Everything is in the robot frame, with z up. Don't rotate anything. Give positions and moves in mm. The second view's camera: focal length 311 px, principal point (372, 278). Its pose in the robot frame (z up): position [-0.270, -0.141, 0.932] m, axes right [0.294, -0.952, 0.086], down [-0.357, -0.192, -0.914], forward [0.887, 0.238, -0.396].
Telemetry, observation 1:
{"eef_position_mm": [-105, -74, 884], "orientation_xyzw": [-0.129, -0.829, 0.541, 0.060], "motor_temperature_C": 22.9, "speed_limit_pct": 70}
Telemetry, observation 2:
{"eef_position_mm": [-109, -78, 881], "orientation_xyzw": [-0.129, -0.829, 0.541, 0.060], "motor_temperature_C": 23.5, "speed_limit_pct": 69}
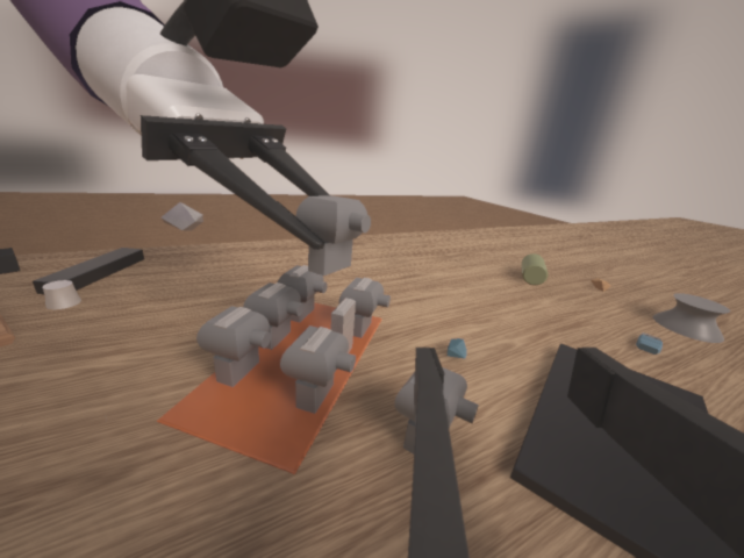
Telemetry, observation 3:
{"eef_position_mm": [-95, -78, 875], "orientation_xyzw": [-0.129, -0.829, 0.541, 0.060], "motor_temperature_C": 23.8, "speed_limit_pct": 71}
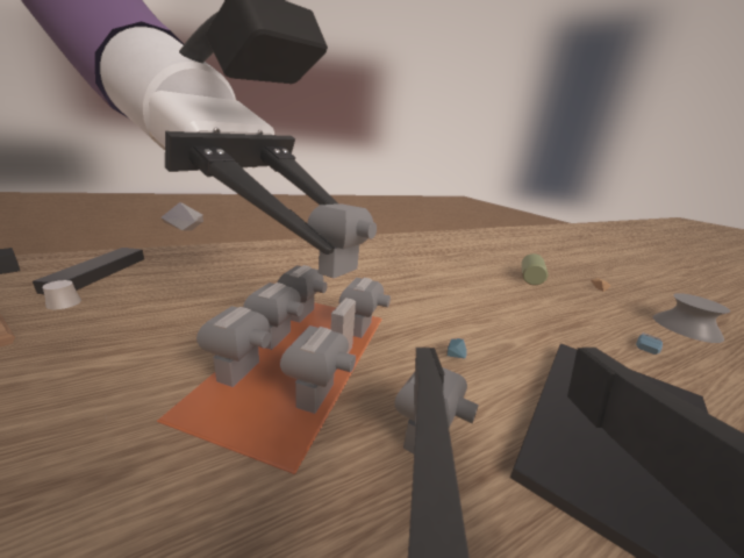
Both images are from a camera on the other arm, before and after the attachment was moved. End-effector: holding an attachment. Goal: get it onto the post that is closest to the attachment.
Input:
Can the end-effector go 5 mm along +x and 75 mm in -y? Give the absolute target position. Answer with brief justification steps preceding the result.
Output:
Now at [-95, -78, 875]
Move by [5, -75, 0]
x: -95 + 5 = -90
y: -78 - 75 = -153
z: 875 + 0 = 875
Answer: [-90, -153, 875]
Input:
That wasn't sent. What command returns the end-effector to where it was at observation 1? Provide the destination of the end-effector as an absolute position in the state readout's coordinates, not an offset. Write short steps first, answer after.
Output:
Now at [-95, -78, 875]
Move by [-10, 4, 9]
x: -95 - 10 = -105
y: -78 + 4 = -74
z: 875 + 9 = 884
Answer: [-105, -74, 884]
